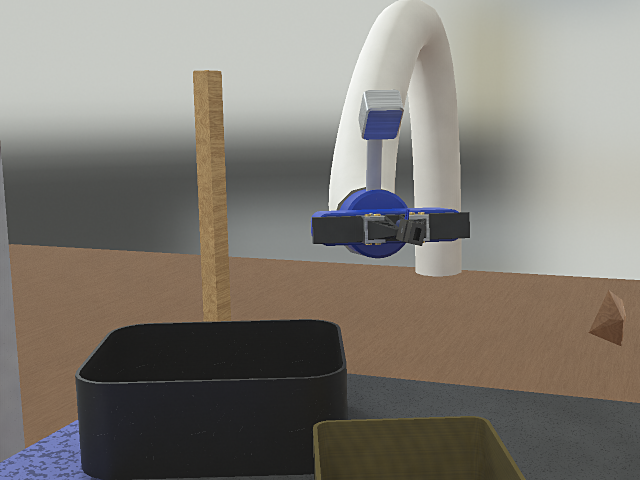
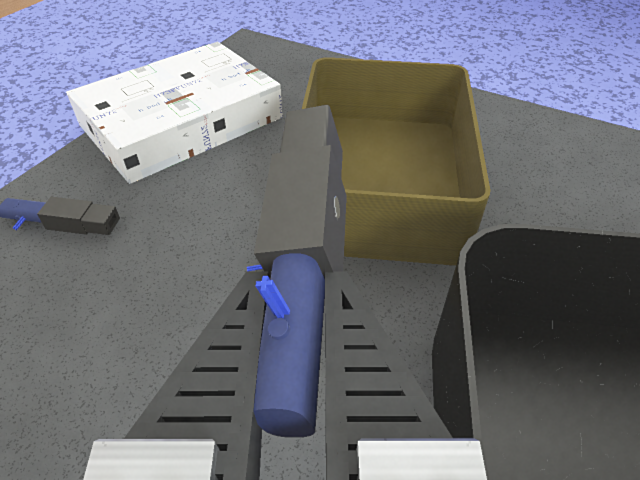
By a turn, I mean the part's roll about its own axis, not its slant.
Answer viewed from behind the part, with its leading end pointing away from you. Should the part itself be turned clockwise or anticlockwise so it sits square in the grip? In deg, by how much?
clockwise, 14°
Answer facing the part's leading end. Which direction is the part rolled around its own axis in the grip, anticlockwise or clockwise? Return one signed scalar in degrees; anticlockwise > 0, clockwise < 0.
-14
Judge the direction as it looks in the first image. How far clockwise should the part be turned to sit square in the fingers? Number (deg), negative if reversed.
-14
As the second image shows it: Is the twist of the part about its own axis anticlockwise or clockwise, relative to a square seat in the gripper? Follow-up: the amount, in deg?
anticlockwise, 14°
